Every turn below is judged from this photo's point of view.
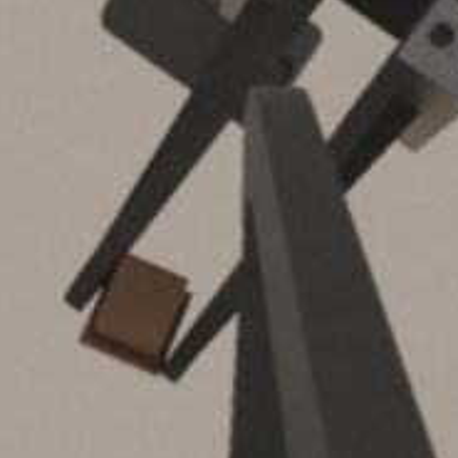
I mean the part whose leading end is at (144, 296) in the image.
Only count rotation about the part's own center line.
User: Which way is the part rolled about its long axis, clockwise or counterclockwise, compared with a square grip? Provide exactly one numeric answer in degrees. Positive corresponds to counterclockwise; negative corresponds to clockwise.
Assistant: 13
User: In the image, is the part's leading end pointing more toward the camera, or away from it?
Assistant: toward
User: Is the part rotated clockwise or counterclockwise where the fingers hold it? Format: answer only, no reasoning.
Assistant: counterclockwise
